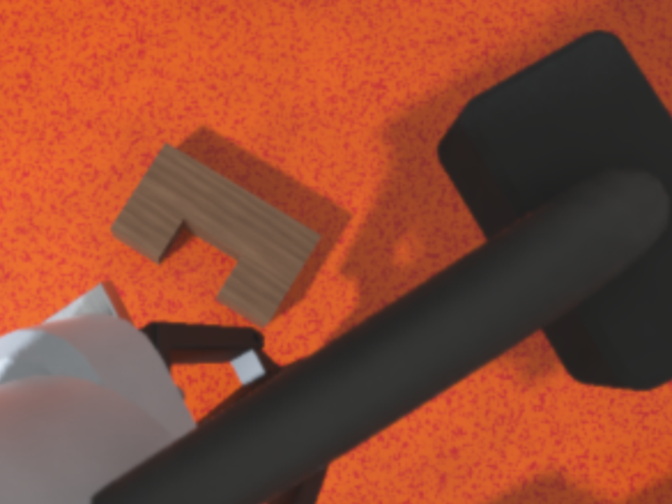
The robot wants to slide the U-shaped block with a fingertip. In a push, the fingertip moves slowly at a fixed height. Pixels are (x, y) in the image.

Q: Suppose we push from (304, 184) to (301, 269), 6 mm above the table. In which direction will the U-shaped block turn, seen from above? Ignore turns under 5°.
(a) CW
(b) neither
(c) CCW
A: a
